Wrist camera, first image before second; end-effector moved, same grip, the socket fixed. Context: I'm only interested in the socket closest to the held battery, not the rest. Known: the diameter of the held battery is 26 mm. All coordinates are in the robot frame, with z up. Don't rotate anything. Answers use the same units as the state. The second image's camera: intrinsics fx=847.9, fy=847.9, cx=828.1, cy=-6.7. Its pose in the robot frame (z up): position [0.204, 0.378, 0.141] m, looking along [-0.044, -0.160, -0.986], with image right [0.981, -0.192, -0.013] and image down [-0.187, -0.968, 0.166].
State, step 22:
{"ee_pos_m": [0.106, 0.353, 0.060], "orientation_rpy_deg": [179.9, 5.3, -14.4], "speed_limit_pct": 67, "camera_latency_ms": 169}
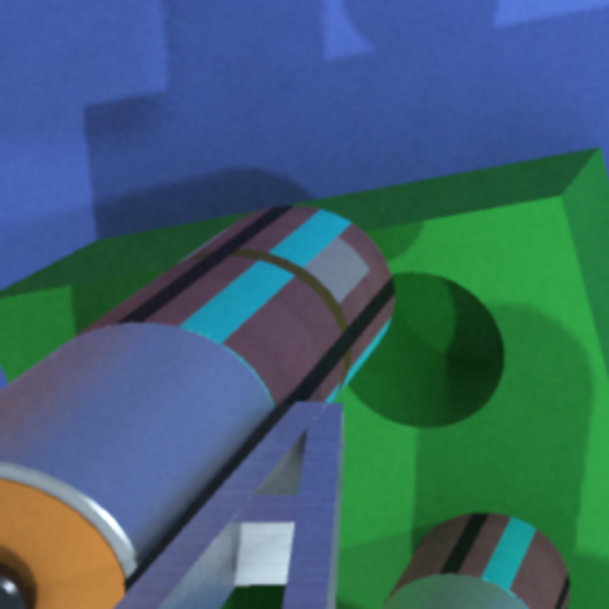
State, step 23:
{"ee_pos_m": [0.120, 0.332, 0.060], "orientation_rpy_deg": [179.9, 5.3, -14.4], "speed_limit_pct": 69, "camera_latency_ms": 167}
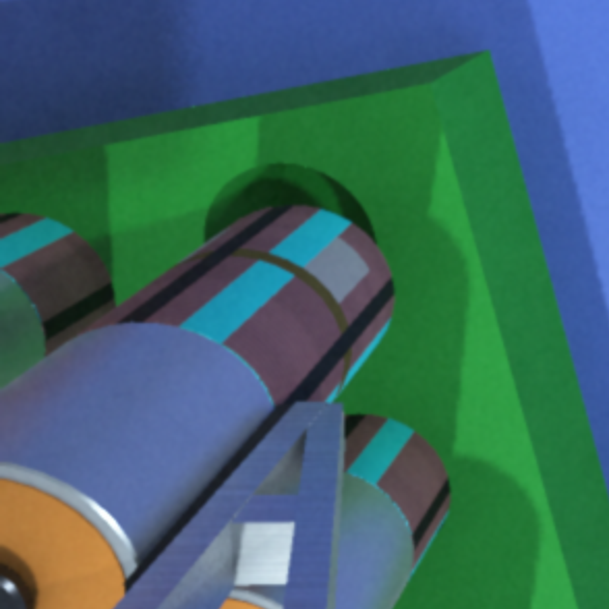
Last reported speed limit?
69%
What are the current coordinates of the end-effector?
[0.120, 0.332, 0.060]
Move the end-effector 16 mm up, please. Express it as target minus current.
[0.000, 0.000, 0.016]
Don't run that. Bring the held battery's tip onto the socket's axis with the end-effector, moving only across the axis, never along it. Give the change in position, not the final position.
[-0.007, 0.003, 0.000]
